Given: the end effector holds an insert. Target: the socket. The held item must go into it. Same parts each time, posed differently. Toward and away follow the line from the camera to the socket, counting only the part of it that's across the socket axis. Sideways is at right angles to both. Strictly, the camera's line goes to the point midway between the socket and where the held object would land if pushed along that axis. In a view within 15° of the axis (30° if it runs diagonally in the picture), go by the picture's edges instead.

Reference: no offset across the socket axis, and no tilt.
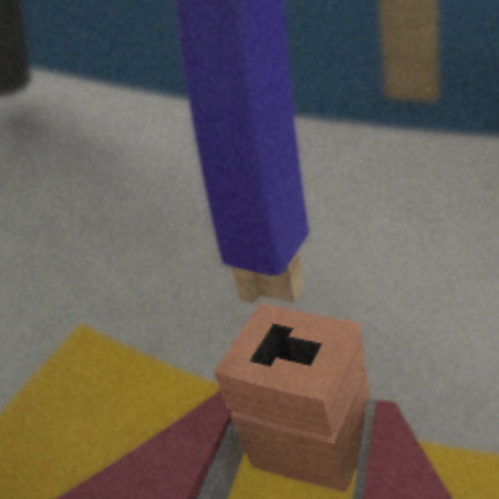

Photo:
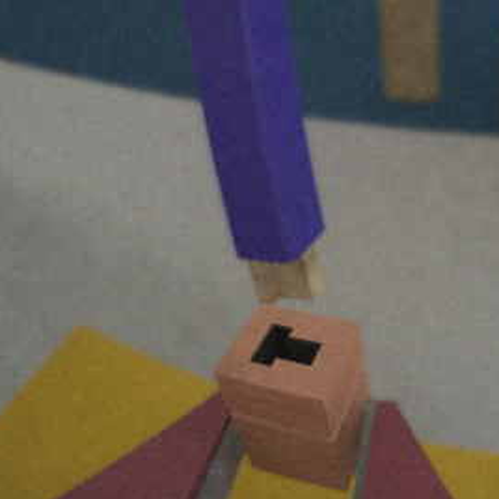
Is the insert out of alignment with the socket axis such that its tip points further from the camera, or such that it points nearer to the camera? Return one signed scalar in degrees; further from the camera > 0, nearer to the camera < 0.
-12
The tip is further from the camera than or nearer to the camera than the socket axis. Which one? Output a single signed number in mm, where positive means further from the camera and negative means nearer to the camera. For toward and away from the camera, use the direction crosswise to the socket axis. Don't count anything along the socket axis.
-1.2
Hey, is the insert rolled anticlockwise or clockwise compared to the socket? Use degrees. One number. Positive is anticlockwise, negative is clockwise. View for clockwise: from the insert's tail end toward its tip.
-2
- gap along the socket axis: 10.3 mm

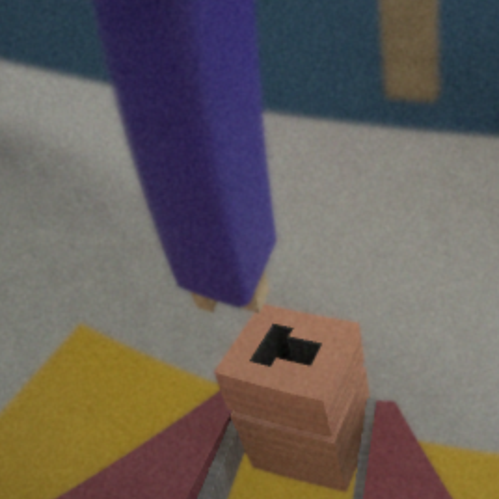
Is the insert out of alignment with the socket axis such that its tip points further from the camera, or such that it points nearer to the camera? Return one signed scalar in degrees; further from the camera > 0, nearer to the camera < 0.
19
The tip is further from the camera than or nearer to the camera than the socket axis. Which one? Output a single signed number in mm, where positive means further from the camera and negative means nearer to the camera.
-6.4
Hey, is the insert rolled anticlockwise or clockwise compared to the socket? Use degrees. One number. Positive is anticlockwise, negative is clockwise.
3
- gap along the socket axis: 15.8 mm

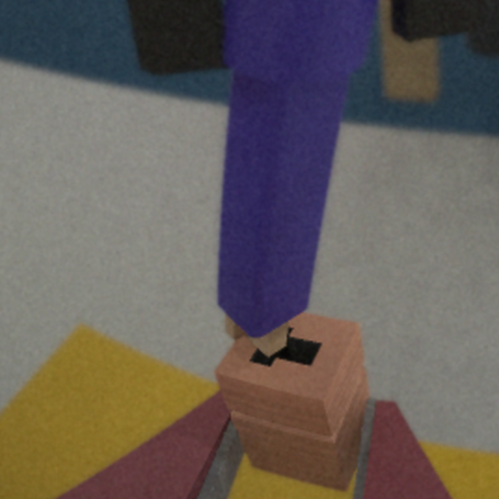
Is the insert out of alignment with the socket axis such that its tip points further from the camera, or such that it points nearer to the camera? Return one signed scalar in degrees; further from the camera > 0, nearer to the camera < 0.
9
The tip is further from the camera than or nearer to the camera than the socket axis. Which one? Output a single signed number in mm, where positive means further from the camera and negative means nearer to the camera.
1.9
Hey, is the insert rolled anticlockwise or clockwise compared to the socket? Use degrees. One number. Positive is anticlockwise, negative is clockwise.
-23
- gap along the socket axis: 1.0 mm

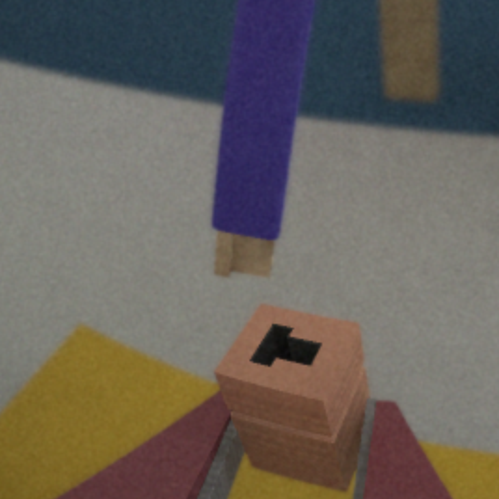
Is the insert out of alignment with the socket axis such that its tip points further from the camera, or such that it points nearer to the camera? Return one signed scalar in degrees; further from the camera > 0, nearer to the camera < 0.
-6
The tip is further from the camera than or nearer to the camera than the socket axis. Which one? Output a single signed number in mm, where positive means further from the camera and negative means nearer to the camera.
2.0
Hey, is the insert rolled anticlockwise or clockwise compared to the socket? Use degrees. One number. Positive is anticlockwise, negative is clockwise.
20
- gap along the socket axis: 12.6 mm

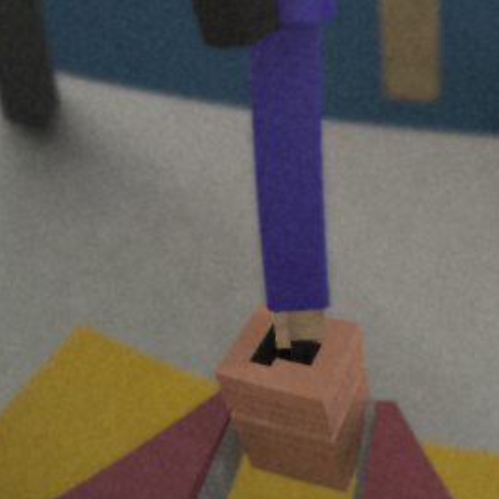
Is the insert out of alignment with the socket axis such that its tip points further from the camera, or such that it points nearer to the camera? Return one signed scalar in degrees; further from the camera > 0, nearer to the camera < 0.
-9
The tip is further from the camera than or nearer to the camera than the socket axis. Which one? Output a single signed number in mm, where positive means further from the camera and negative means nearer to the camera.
1.7
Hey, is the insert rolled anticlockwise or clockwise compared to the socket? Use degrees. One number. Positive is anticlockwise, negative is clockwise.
29
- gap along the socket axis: 0.6 mm
